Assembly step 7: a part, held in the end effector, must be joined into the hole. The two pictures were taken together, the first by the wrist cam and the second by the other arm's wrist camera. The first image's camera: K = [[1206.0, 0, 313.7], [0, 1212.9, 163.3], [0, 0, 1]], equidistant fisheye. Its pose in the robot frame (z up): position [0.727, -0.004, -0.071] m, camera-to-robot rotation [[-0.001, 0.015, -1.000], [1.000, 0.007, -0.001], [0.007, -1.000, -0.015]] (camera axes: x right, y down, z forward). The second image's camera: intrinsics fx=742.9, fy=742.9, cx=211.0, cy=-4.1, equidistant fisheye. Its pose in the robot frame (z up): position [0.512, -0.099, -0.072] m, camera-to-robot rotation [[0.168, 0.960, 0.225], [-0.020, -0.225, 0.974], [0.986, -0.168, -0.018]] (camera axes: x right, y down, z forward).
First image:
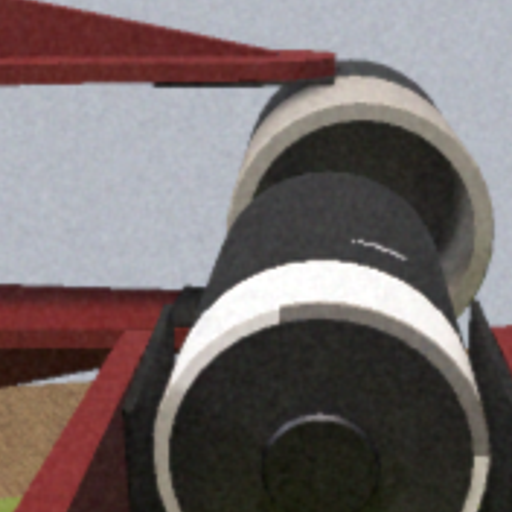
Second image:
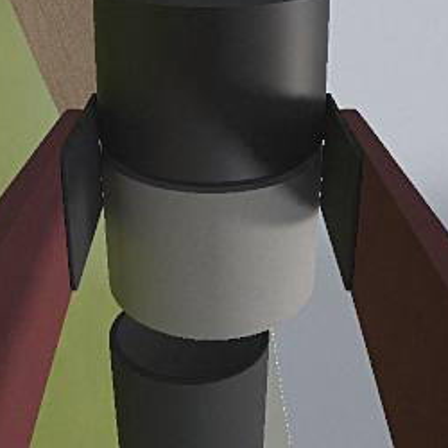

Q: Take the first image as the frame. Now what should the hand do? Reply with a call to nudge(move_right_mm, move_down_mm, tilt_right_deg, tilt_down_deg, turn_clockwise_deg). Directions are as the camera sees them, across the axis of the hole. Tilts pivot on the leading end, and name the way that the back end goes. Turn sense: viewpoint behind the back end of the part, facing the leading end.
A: nudge(4.0, -3.6, 1, 0, 0)
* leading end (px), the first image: x=328, y=281
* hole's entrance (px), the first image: x=361, y=234
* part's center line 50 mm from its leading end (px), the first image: x=320, y=464
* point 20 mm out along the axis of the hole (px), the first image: x=367, y=279
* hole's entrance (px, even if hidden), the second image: x=211, y=278
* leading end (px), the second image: x=189, y=331
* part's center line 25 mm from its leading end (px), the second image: x=191, y=436
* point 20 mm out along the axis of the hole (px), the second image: x=211, y=369
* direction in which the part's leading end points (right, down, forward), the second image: [0.00, -0.98, -0.20]
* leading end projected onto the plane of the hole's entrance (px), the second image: x=188, y=292
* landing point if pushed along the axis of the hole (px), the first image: x=328, y=263
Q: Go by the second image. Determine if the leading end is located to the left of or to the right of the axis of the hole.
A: left
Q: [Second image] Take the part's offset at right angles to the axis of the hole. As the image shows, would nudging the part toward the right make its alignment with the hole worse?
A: No
